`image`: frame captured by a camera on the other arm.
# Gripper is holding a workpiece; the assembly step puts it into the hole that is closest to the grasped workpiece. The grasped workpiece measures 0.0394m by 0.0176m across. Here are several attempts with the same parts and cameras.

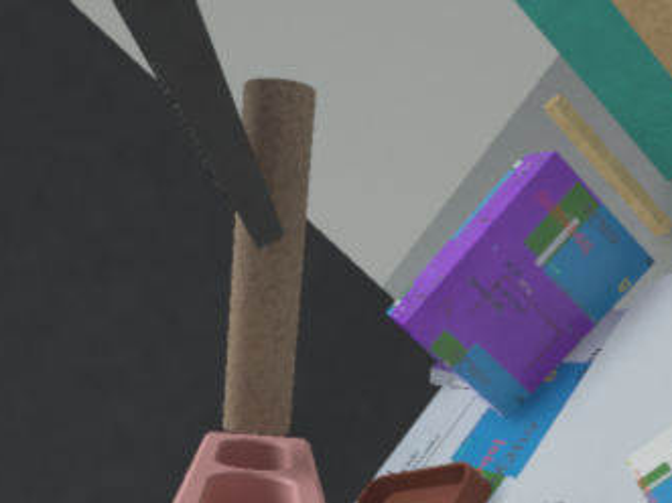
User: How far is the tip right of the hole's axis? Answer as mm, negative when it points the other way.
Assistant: 0.0
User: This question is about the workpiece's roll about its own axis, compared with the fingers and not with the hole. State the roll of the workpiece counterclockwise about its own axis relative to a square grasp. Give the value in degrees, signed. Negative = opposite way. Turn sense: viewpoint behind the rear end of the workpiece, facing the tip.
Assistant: 0
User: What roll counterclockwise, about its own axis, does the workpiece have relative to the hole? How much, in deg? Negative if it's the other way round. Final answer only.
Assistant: 0
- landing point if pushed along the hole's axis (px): (254, 452)

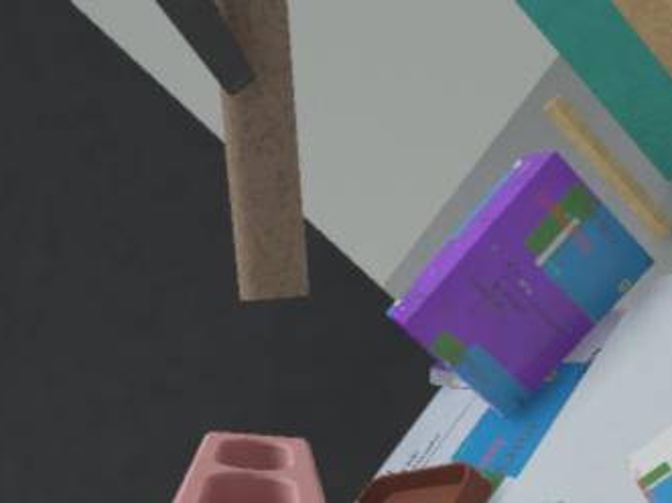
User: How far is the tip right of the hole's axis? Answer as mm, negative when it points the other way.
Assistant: 2.6
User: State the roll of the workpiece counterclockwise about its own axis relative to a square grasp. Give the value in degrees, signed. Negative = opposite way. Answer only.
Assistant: 9
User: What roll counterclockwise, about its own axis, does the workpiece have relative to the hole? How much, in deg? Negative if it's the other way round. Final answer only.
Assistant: -1
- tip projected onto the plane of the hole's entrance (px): (263, 453)
